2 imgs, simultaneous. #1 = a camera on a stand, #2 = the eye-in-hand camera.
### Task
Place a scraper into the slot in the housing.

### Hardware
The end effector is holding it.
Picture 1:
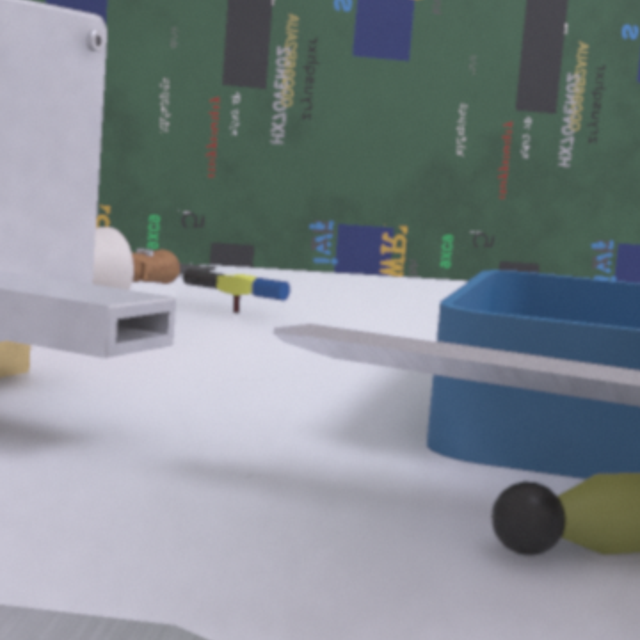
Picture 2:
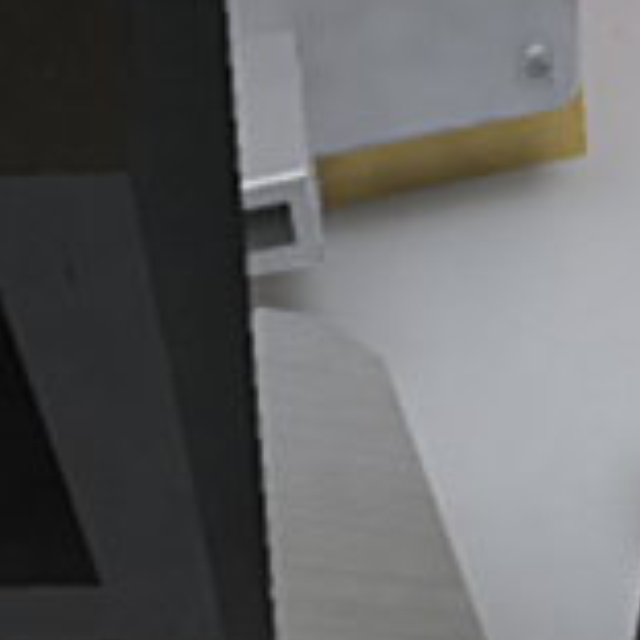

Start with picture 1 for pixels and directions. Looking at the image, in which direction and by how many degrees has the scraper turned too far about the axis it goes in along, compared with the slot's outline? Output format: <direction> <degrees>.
clockwise 23

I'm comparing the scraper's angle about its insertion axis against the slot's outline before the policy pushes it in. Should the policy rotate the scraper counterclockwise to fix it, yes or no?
Yes.

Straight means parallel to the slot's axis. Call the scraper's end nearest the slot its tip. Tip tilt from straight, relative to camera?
5° toward the camera.

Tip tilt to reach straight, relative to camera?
5° away from the camera.

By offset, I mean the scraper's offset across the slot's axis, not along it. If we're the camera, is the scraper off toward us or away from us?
away from us

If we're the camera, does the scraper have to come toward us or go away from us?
toward us
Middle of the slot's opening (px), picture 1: (143, 326)
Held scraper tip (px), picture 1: (279, 335)
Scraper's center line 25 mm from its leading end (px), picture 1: (417, 355)
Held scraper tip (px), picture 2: (288, 318)
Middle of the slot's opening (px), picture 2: (212, 239)
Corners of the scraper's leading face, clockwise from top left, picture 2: (258, 307), (320, 316), (318, 328), (256, 319)
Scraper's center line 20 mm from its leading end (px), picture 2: (319, 426)
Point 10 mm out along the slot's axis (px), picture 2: (212, 282)
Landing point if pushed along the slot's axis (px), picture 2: (280, 212)
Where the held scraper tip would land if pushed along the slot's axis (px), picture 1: (166, 316)
